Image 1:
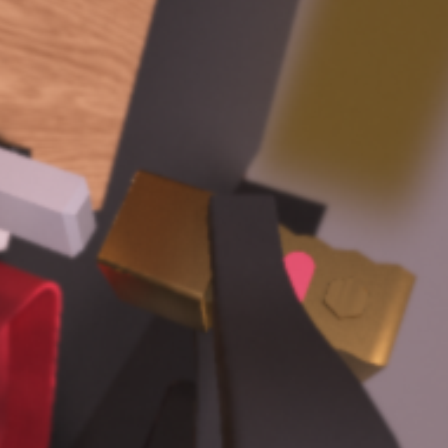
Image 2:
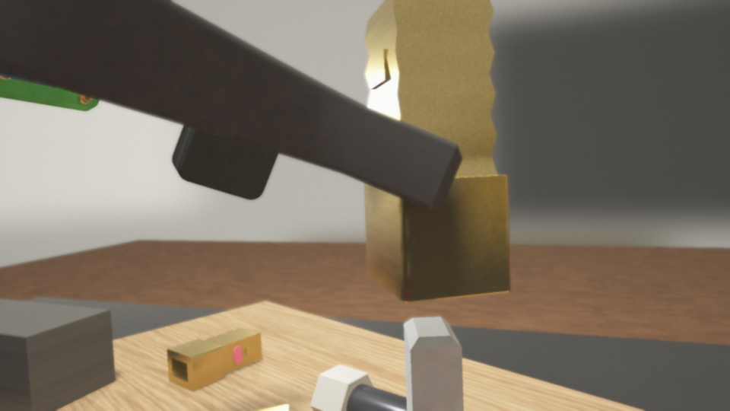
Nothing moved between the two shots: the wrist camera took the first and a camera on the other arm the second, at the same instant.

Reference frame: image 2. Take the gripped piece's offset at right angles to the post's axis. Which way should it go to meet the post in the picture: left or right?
Left

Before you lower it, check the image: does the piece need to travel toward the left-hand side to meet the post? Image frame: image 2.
Yes

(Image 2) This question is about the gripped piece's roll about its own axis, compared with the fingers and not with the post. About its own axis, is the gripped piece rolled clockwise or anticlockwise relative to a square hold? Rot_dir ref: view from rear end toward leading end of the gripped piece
anticlockwise

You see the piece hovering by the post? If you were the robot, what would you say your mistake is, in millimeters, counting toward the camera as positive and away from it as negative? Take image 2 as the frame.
+2 mm

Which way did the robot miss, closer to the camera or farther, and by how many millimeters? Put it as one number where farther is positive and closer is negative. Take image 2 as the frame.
-2 mm

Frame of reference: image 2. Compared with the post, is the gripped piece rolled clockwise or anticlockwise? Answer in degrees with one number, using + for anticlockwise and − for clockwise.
14
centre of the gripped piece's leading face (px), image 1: (128, 238)
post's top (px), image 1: (86, 221)
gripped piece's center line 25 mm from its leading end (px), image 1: (233, 276)
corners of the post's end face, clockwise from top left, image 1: (89, 192), (95, 227), (83, 248), (75, 214)
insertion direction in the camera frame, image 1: [-0.91, -0.34, 0.24]
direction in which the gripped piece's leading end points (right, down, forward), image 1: [-0.91, -0.34, 0.24]
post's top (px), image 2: (430, 326)
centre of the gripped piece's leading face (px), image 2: (432, 281)
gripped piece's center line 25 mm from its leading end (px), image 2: (428, 165)
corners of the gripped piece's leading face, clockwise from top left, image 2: (365, 272), (452, 264), (514, 292), (403, 304)
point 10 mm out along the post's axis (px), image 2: (428, 281)
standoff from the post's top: 10 mm
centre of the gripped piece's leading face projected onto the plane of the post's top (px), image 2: (433, 328)
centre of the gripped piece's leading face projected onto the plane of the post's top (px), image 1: (88, 224)

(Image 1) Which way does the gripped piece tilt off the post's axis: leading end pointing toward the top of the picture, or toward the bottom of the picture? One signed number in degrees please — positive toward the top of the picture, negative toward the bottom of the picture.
0
